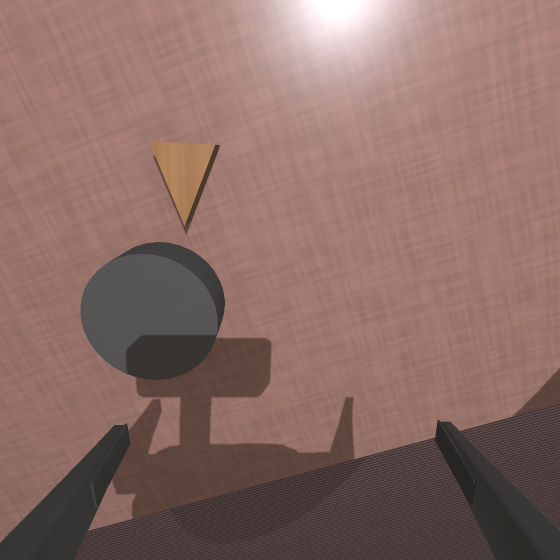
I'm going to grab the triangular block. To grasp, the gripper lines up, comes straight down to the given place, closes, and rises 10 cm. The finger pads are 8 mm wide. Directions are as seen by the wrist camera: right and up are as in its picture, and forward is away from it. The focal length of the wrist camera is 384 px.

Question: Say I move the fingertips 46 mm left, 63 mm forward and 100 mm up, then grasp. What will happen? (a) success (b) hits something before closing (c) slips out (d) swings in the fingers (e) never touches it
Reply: a

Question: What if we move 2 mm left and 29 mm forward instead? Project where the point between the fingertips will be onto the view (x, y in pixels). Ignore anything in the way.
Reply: (276, 403)

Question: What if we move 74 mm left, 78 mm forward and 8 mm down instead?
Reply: (143, 390)

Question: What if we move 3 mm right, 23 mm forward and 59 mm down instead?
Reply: (289, 558)

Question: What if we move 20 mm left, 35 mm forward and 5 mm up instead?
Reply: (234, 387)

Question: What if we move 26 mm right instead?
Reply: (361, 431)
